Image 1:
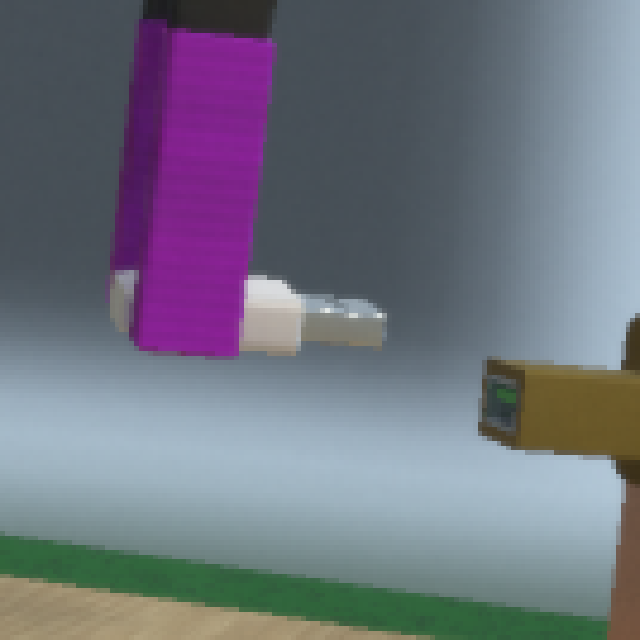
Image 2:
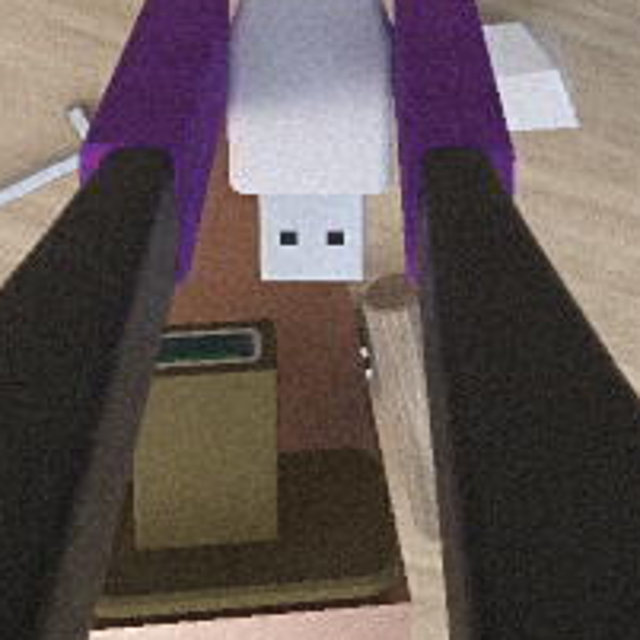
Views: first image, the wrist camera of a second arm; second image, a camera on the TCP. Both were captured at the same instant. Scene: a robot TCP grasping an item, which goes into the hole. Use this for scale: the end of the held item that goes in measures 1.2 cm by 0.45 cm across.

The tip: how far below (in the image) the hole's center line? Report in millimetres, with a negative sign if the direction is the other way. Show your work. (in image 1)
Tip at (374, 323), hole at (501, 403)
Gap along the axis ≈ 15.0 mm
Pushed straight in, it lands at (480, 333)
Its miss has a component of 67.4 px toward the top of the picture
Scale that way ≈ 7.34 px/mm
Offset = 67.4 / 7.34 = 9.2 mm
Answer: -9.2

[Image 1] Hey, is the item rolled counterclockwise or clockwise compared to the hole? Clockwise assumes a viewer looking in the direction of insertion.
clockwise

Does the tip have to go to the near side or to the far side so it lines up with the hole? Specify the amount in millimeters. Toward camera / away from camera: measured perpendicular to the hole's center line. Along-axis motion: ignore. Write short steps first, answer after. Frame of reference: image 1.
Image 1: tip at (374, 323), hole at (501, 403)
Image 2: tip at (312, 271), hole at (203, 347)
Let g be the gap along the axis, d the offset away from image 1's camera, and s the offset downward in image 1
s ≈ -9.2 mm
In image 1 it looks 18.0 mm out along the axis: 0.95 g + 0.3 d + 0.01 s = 18.0
In image 2 it looks 12.9 mm across the axis (right is positive): 1.0 d - 0.06 s = 12.9
Solving: g = 15.1 mm, d = 12.3 mm
Answer: near side, 12.3 mm
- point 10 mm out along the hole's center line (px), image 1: (428, 396)
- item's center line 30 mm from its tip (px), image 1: (159, 304)
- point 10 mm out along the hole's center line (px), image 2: (202, 276)
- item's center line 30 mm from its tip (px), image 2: (310, 32)
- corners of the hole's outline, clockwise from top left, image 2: (153, 338), (253, 332), (255, 357), (151, 364)
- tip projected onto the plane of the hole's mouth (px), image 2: (312, 382)
